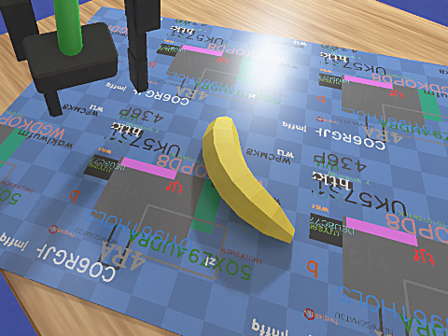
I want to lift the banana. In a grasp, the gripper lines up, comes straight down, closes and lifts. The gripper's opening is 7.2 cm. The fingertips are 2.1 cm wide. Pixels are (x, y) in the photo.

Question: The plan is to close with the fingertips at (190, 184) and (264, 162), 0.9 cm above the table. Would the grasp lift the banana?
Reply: Yes.
